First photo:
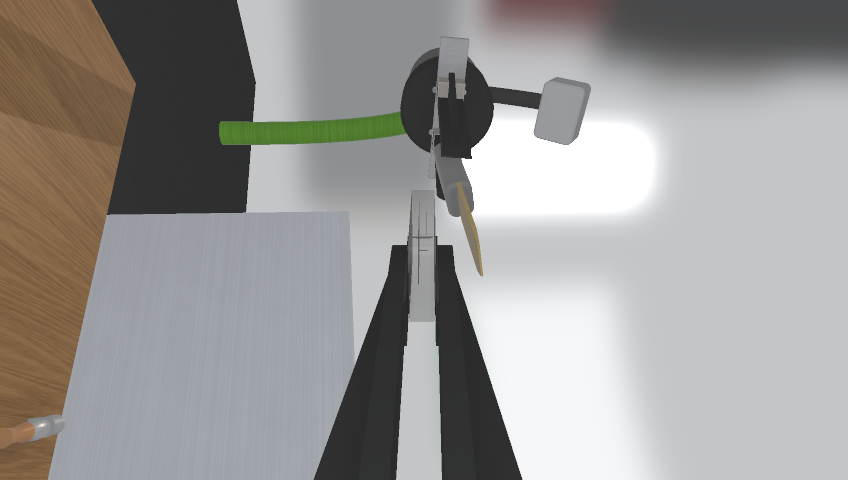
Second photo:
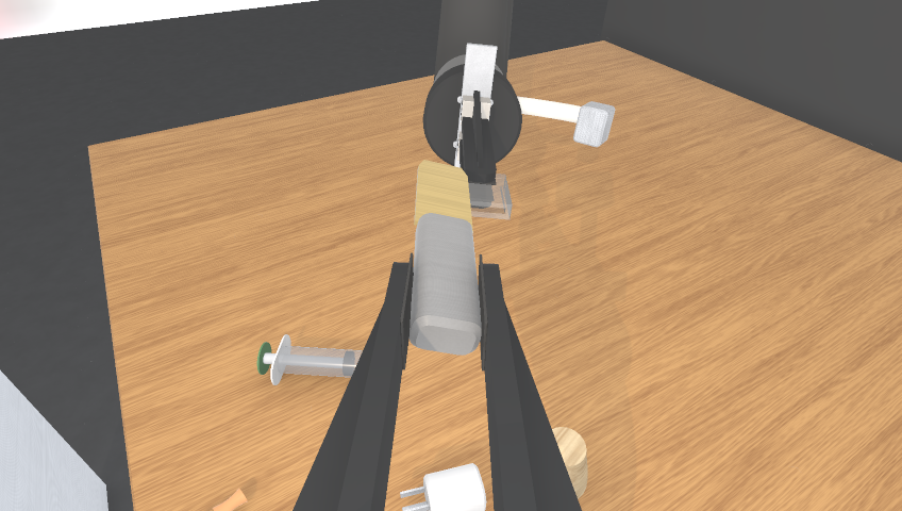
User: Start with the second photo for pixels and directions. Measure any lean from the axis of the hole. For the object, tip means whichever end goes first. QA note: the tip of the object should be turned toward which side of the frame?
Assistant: Right
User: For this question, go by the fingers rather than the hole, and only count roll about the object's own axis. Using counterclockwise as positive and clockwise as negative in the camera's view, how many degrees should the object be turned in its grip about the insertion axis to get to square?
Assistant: +14°
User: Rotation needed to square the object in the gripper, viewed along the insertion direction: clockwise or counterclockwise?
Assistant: Counterclockwise
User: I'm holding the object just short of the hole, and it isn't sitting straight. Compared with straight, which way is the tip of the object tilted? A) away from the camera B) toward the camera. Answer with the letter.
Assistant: B
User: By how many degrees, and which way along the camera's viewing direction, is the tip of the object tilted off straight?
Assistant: 6° toward the camera
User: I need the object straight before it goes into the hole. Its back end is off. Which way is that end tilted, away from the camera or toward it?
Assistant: Away from the camera.
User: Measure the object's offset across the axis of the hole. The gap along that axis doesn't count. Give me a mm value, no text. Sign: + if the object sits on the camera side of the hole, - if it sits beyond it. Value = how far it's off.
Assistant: 27.0
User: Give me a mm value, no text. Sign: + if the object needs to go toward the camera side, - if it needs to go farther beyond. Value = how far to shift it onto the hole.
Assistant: -27.0
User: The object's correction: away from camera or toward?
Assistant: Away from the camera.
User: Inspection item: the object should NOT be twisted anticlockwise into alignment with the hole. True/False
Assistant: False
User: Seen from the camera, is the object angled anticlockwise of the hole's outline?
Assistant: No
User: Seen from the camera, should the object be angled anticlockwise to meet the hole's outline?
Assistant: Yes
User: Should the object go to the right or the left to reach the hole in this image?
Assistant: The right
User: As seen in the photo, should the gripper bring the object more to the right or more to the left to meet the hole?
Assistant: It should bring it more to the right.
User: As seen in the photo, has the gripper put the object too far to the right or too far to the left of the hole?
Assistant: It has put it too far to the left.
